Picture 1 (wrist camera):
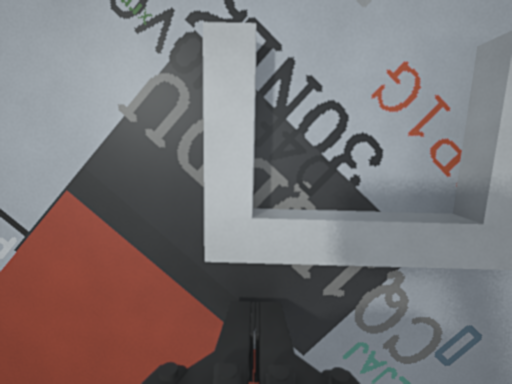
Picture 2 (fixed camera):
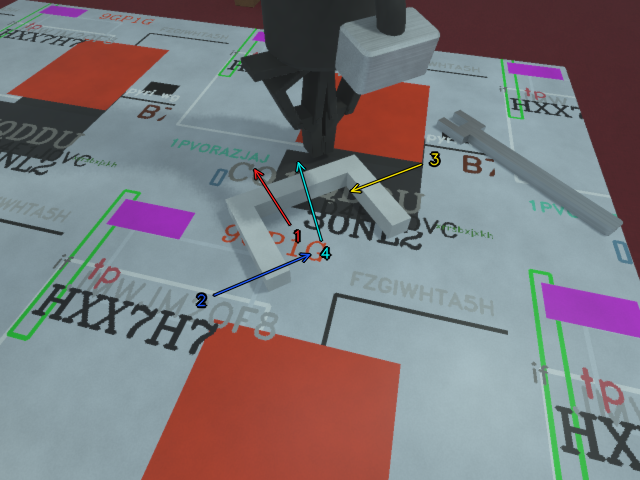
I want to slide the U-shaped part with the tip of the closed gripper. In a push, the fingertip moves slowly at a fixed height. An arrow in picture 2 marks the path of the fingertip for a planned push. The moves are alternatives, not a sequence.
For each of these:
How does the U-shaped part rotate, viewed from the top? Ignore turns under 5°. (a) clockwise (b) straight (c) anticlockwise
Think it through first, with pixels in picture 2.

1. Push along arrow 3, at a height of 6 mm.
Center of mass: [310, 206]
Path: [421, 164] to [351, 191]
The line of the push goes through the center of mass.
That leaves almost no lever to turn it.
Answer: b

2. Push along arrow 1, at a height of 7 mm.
Center of mass: [310, 206]
Path: [289, 224] to [255, 170]
Looking along the push, its line passes 21 mm left of the center of mass.
Pushing on the left turns it clockwise.
Answer: a
